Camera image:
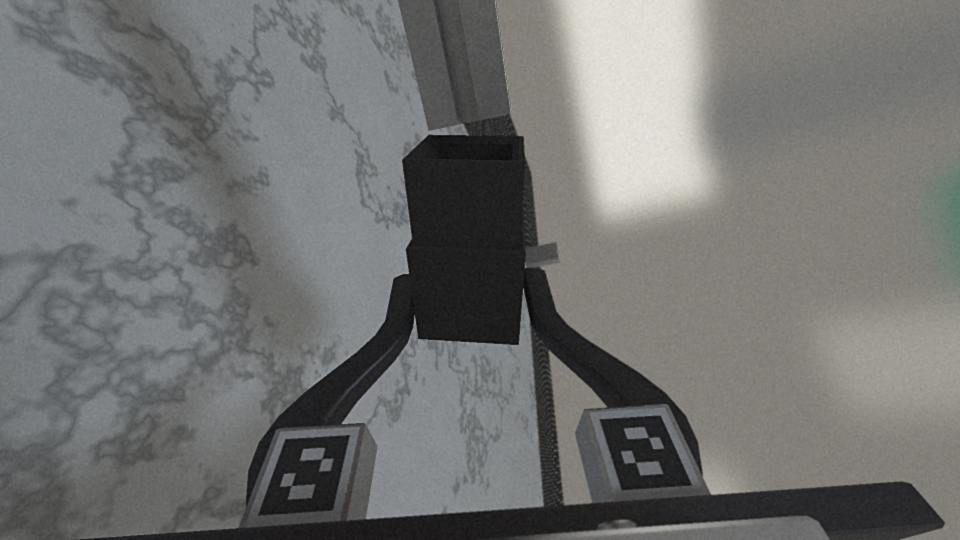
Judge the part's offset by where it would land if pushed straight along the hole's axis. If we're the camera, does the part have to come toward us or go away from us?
toward us
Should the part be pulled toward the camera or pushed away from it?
pulled
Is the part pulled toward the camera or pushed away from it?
pushed
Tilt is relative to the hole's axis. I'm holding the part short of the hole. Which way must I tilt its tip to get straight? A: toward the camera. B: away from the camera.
B
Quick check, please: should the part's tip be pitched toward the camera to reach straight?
No
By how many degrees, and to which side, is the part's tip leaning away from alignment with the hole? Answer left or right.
10 degrees, right
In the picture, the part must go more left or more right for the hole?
More left
